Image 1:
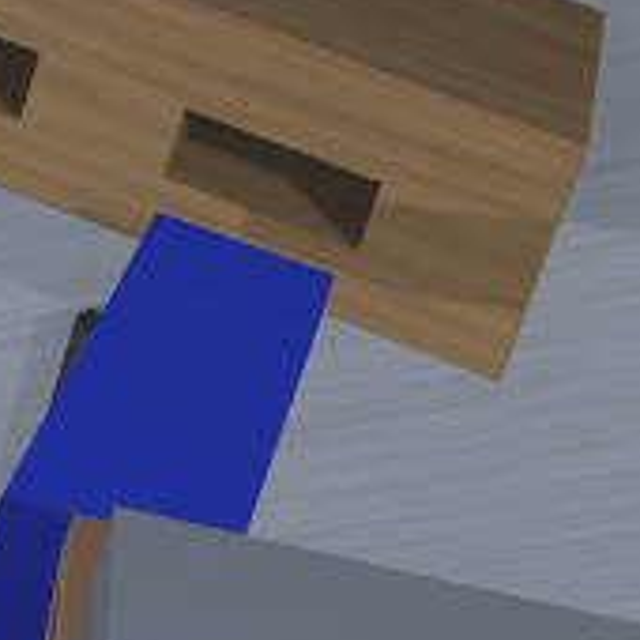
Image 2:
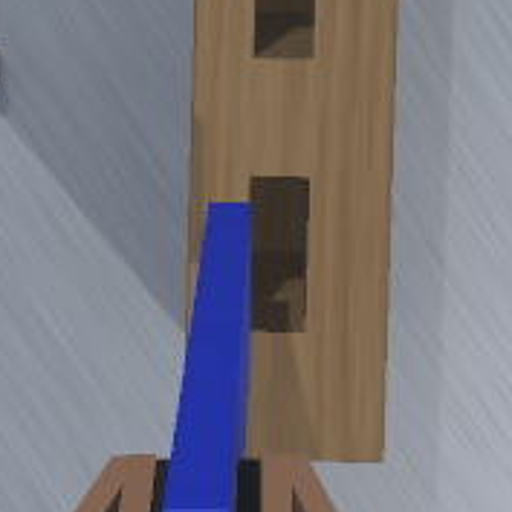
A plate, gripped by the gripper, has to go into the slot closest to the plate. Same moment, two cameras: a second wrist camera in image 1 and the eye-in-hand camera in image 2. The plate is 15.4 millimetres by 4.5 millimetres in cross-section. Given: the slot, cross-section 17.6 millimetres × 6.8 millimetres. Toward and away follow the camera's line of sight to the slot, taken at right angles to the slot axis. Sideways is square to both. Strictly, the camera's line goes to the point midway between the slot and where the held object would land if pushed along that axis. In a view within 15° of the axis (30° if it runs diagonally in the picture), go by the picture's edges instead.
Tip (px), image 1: [238, 265]
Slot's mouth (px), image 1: [271, 179]
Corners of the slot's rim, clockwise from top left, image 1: [184, 107], [382, 182], [357, 251], [162, 176]
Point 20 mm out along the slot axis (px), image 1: [221, 291]
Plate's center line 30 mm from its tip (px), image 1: [150, 464]
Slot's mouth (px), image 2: [277, 254]
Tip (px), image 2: [229, 272]
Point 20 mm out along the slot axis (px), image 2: [276, 320]
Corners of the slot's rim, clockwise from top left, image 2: [249, 175], [310, 177], [305, 333], [245, 331]
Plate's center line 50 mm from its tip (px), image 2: [208, 489]
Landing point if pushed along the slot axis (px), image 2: [231, 253]
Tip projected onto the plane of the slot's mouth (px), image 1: [253, 231]
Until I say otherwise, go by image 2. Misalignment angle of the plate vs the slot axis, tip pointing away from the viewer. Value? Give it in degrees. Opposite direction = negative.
0
